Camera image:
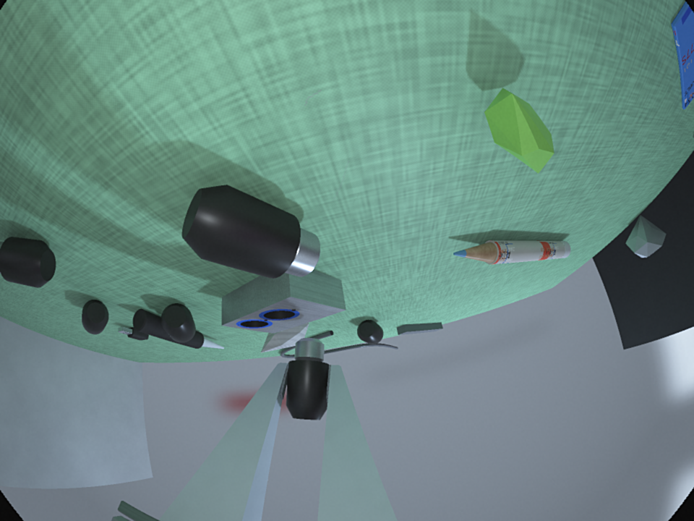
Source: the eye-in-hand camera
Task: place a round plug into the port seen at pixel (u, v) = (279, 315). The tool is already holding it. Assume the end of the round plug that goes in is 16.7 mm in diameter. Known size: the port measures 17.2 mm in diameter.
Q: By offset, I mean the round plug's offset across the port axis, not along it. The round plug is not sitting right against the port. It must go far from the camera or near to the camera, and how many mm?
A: Near to the camera, by 15.5 mm.

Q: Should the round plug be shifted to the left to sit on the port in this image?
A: Yes

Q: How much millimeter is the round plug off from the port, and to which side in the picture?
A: 15.8 mm to the right

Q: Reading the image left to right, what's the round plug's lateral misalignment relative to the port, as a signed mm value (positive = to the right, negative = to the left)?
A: +15.8 mm

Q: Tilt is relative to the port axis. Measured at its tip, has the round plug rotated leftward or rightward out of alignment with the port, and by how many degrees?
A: Rightward, 10°

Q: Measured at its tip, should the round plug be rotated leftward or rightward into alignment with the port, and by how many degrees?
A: Leftward, 10°

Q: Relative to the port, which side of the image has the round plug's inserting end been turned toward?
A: Right

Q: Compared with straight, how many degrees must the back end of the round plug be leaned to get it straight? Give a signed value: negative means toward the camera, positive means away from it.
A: +4°

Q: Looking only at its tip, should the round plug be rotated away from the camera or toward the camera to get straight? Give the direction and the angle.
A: Toward the camera, 4°
